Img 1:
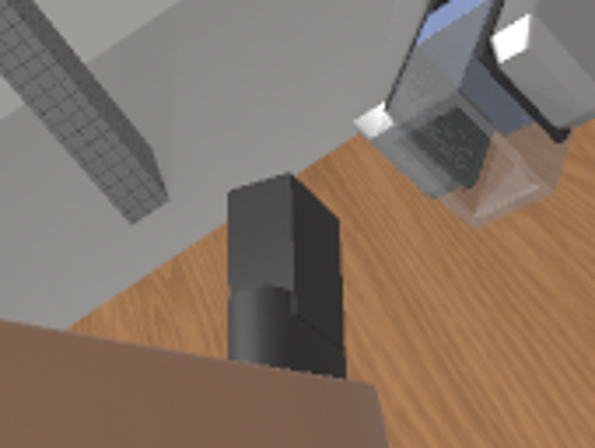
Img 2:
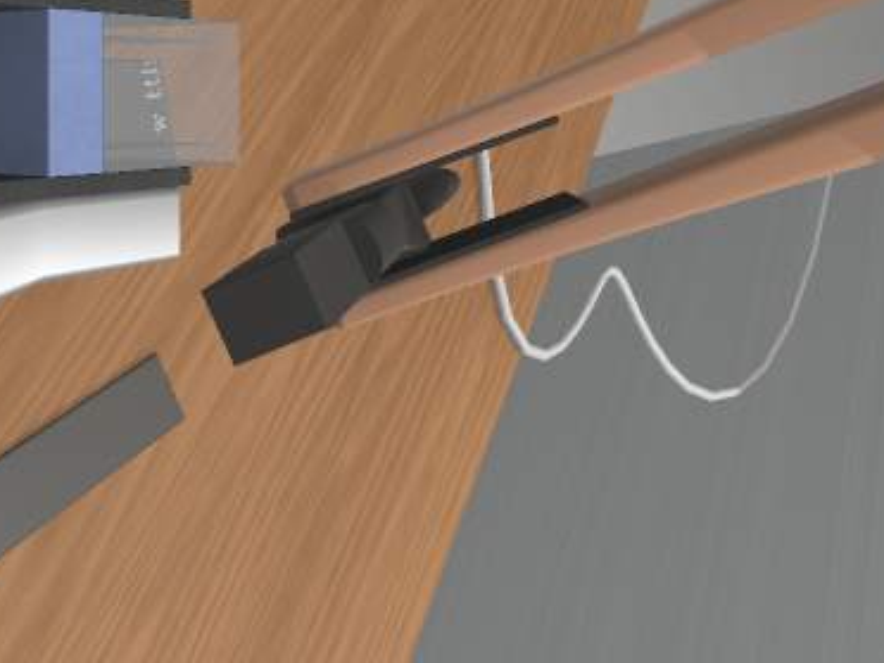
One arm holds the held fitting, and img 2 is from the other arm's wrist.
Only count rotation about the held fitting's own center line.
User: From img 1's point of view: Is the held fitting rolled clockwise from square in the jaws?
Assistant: Yes
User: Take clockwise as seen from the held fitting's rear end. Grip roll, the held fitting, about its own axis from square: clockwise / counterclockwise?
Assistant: Clockwise
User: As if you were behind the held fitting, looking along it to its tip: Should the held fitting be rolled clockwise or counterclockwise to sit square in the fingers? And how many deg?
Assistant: Counterclockwise, 4.3°
